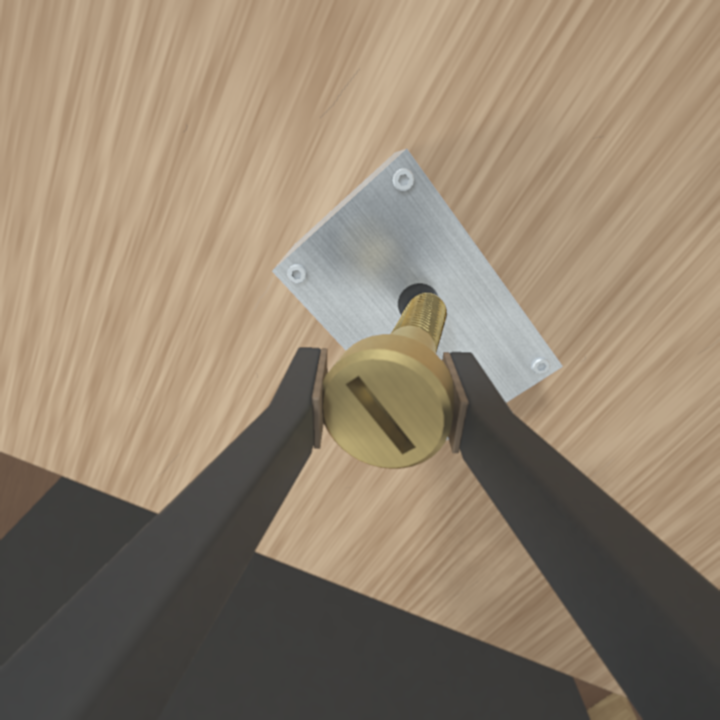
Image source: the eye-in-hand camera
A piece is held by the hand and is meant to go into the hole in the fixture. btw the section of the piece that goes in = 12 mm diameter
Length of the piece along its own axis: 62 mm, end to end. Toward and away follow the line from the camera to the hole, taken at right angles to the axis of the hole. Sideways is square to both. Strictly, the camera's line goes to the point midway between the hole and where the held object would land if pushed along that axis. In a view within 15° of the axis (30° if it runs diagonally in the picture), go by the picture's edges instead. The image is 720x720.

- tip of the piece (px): [427, 311]
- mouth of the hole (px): [418, 303]
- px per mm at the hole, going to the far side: 3.0
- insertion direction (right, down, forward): [0.02, -0.42, 0.91]
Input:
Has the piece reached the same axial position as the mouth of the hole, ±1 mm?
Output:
no
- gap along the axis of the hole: 7.8 mm
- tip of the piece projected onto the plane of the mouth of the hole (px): [423, 303]
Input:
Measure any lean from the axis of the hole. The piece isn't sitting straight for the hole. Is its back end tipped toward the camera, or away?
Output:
Toward
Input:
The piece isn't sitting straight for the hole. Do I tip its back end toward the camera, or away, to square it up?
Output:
Away
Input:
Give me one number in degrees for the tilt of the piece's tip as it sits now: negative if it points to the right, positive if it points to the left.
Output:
-12.9°
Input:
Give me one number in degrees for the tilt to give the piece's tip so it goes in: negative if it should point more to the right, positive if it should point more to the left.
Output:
+12.9°
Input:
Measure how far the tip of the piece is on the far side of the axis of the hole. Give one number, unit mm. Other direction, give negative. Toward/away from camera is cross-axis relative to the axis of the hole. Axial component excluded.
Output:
0.8
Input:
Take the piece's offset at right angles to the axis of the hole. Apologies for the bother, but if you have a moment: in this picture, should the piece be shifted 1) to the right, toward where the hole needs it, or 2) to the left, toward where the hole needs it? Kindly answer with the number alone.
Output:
2
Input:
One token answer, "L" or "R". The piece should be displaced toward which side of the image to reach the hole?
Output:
L
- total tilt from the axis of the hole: 15.3°
